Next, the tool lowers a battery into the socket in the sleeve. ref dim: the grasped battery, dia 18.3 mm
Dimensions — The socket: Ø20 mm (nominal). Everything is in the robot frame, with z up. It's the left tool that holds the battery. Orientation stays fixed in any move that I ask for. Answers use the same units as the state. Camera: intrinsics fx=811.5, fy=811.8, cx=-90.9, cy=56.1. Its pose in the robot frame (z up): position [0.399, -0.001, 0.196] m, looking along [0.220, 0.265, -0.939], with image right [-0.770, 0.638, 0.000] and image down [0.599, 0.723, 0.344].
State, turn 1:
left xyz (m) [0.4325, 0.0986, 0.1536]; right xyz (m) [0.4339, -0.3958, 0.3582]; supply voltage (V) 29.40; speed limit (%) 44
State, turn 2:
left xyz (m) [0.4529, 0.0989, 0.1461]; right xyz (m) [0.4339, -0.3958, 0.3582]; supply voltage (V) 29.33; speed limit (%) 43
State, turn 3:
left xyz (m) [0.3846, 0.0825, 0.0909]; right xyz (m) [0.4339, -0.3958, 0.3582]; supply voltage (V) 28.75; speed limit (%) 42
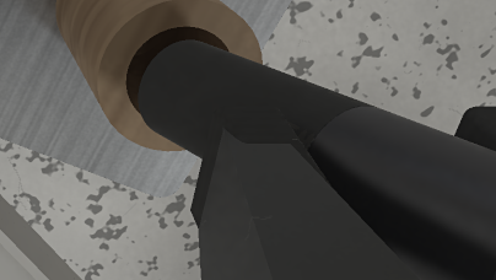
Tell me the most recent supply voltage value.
28.75 V
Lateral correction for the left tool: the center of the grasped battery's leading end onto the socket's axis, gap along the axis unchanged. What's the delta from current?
[-0.0012, 0.0006, 0.0000]
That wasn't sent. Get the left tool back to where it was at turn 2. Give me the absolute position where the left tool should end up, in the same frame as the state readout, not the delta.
[0.4529, 0.0989, 0.1461]
